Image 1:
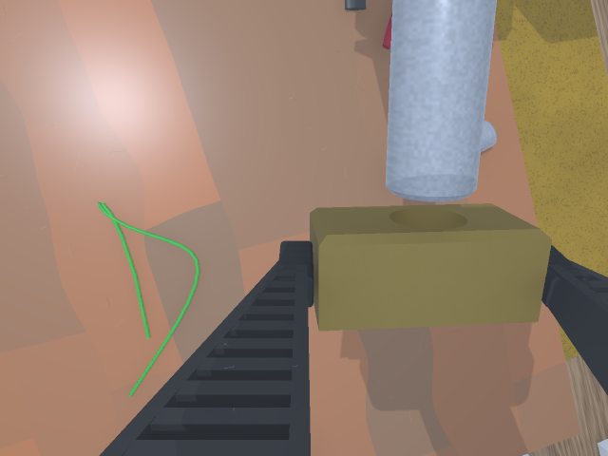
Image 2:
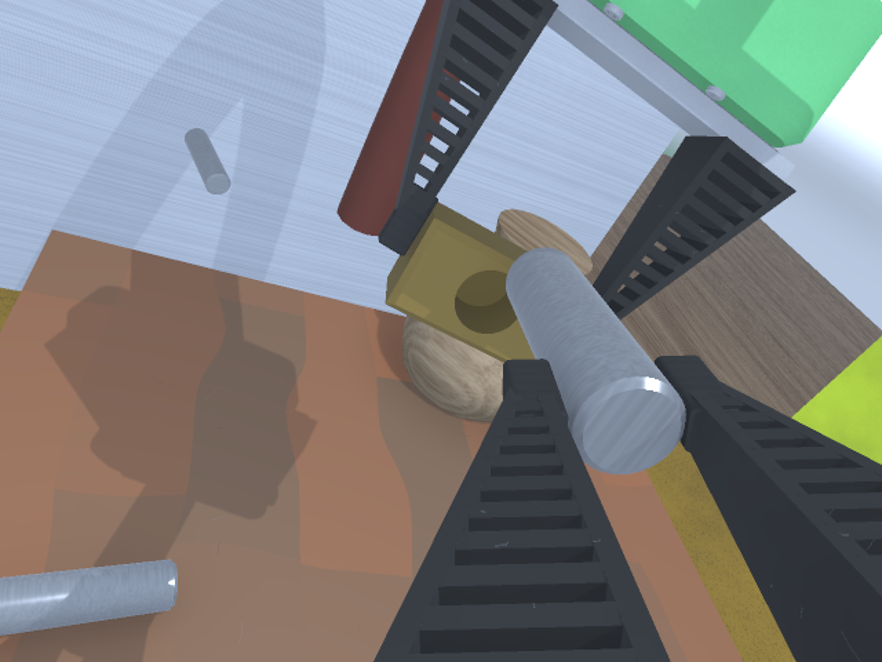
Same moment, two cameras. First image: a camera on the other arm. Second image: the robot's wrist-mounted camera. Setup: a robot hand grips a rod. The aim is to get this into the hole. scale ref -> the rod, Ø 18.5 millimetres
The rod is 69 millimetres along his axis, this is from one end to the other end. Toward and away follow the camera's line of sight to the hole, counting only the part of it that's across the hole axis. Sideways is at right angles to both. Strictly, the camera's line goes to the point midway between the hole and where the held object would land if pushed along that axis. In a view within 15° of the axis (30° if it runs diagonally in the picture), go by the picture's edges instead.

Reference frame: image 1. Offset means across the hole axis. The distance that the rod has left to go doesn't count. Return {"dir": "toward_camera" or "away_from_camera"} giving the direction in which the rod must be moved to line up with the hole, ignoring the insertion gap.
{"dir": "away_from_camera"}
